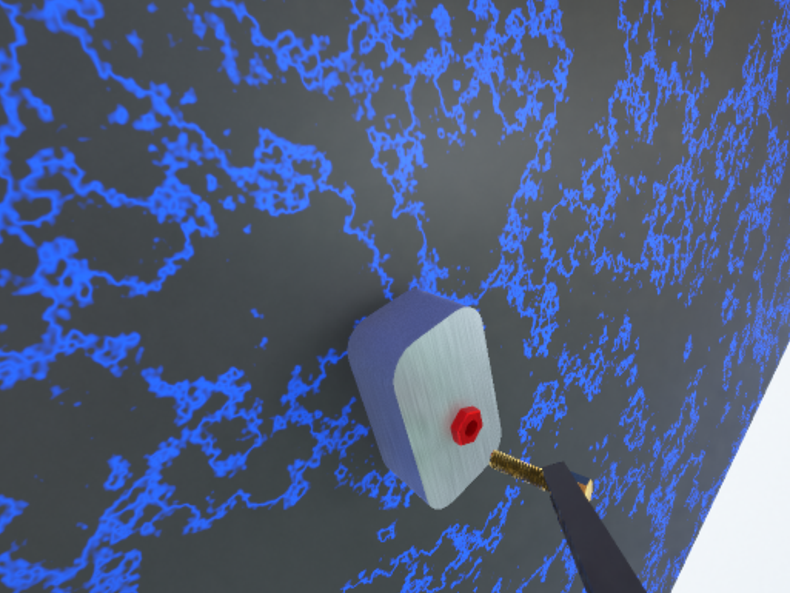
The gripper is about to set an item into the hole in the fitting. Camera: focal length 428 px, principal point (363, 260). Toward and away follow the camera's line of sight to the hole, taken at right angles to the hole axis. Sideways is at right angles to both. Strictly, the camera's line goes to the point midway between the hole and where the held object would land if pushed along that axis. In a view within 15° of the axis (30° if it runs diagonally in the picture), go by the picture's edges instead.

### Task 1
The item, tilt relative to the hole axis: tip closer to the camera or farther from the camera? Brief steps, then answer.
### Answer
If it were straight, the item would be seen about 63° from end-on
It's seen about 74° from end-on
Its rear end leans 74 - 63 = 11° farther from the camera, so its tip points closer to the camera
So: Closer

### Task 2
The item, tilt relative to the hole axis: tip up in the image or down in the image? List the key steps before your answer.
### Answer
Tip at (492, 458)
20 mm back along its center line: (569, 490)
If it were straight, that would be at (560, 504)
The difference has a component of 16.4 px up in the image
At about 4.2 px/mm, that's 16.4 / 4.2 = 3.9 mm
Its rear end leans asin(3.9 / 20) = 11° that way, so its tip points down in the image
So: Down

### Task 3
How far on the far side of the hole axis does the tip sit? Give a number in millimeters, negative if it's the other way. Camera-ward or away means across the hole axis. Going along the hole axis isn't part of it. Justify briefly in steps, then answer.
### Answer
Tip at (492, 458), hole at (471, 428)
Gap along the axis ≈ 10.8 mm
Pushed straight in, it lands at (462, 438)
Its miss has a component of 3.0 px closer to the camera
Scale that way ≈ 1.86 px/mm
Offset = 3.0 / 1.86 = 1.6 mm
So: -1.6

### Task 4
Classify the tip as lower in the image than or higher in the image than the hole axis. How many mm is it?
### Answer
3.8 mm lower
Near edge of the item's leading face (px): (490, 456)
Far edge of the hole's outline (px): (475, 431)
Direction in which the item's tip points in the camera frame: [-0.78, -0.12, 0.61]
